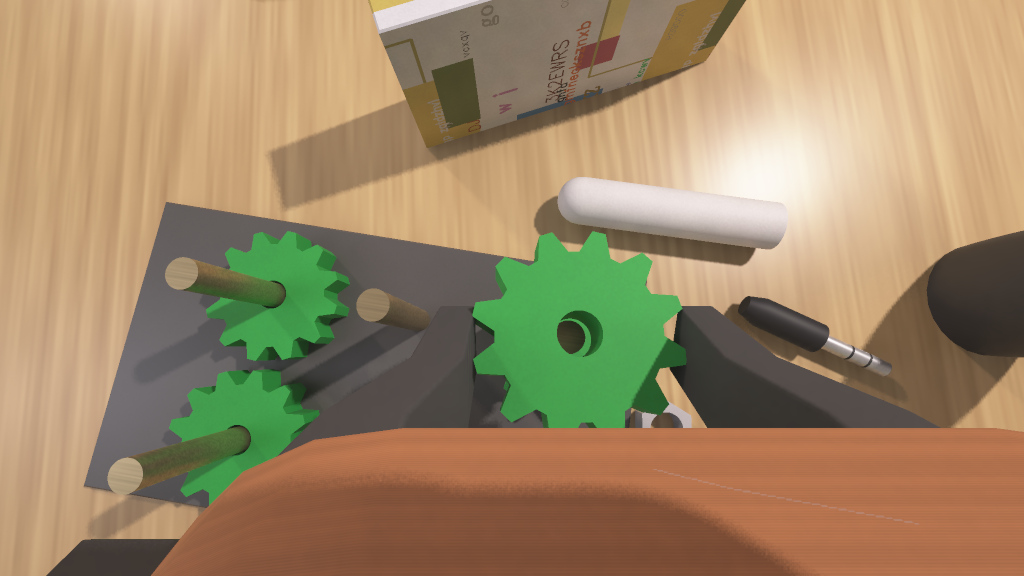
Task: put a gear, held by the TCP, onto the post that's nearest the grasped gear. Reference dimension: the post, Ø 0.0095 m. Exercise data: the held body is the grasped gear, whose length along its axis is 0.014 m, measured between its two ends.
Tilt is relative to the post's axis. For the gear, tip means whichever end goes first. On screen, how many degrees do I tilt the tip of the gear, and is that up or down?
4°, up
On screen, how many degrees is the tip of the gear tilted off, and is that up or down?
4°, down
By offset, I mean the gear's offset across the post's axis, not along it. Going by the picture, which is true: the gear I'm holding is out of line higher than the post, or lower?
lower
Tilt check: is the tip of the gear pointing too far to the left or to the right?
left
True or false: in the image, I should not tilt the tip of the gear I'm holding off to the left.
True
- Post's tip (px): (568,337)
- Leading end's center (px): (570,339)
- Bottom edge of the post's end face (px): (568,354)
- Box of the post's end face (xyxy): [551, 320, 585, 354]
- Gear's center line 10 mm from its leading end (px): (577,335)
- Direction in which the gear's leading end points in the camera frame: [-0.04, 0.22, 0.98]
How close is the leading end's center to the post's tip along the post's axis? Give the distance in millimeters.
Unclear from nearly end-on: about 0 to 12 mm. A side view would help.
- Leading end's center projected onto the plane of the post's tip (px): (568,339)
